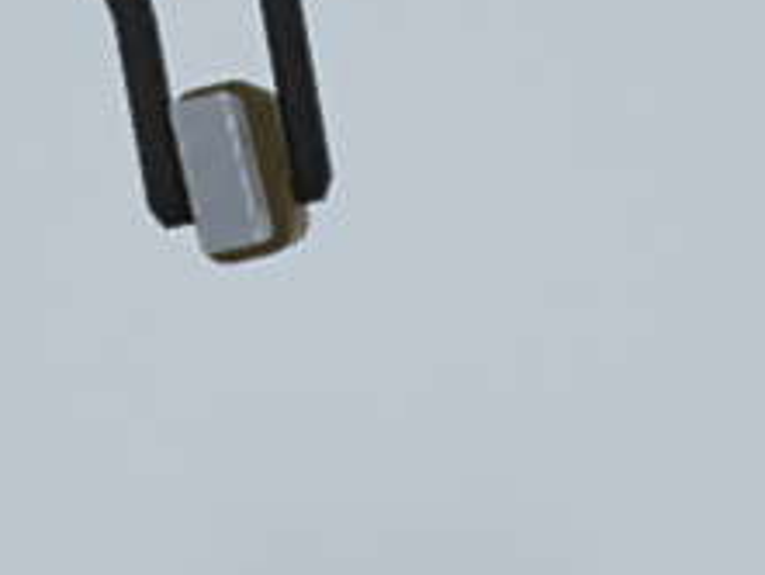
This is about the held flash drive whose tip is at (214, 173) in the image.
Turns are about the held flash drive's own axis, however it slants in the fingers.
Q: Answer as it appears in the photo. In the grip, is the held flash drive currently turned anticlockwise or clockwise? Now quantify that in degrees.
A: 3 degrees anticlockwise

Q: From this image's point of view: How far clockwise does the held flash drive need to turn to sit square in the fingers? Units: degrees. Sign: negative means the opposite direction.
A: 3

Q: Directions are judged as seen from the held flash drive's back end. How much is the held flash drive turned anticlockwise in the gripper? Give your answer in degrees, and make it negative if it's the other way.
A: -3
